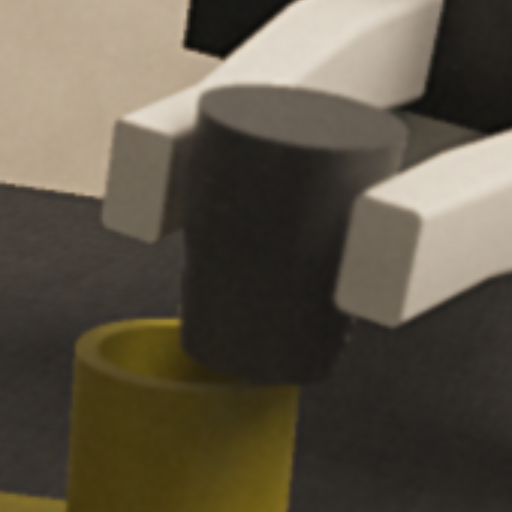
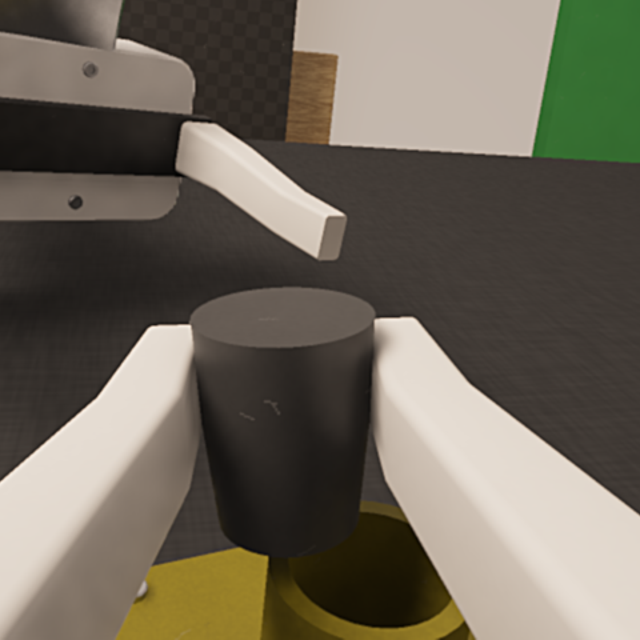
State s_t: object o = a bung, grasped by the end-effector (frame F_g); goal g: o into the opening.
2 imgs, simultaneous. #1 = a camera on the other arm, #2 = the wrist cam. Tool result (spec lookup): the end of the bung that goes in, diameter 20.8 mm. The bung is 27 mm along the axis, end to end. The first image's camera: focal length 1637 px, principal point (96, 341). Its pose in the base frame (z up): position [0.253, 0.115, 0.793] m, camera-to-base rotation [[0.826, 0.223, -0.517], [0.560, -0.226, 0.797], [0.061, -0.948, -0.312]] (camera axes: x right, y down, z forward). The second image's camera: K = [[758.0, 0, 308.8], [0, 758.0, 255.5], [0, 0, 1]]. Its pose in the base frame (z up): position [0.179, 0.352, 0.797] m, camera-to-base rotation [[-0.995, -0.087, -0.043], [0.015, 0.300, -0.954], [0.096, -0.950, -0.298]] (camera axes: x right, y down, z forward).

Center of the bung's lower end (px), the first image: (259, 348)
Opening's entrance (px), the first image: (188, 353)
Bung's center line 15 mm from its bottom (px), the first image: (282, 222)
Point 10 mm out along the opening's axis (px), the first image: (195, 270)
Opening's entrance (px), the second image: (372, 564)
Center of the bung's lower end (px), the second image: (289, 513)
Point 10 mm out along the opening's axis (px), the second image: (381, 496)
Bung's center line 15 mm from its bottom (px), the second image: (285, 406)
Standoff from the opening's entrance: 4 mm
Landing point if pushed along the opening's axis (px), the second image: (286, 539)
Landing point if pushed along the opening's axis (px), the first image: (255, 382)

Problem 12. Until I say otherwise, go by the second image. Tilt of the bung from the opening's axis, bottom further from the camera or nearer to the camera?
Nearer

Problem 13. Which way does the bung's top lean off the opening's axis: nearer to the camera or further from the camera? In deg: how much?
2° further

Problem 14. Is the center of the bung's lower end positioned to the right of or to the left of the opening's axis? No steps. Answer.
Left

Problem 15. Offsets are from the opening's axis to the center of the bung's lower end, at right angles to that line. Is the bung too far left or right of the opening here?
left

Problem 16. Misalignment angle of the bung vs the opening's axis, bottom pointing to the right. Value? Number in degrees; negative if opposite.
7

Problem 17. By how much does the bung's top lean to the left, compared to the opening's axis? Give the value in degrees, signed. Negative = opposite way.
7

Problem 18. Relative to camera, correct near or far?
Near

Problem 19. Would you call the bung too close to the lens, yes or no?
No
